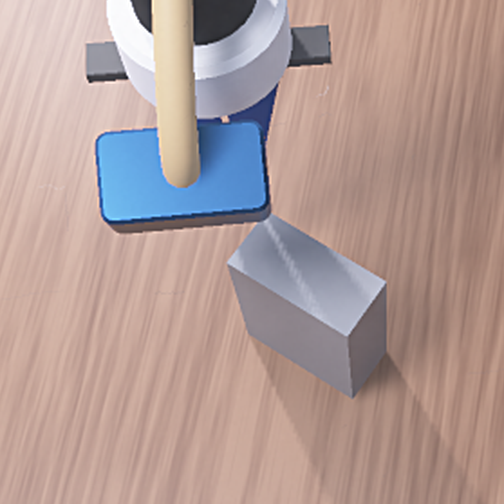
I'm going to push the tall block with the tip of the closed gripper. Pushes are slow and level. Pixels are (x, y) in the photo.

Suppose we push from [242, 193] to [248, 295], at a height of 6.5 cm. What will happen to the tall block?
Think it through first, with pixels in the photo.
In the photo, it goes mostly down.
The center of mass is at [312, 309]. Projected to the push's height, it's at [309, 294].
The push's line passes left of the center of mass.
Pushing down, left of the center of mass, turns it counterclockwise.
Answer: It slides, and turns counterclockwise by about 20° (seen from above).
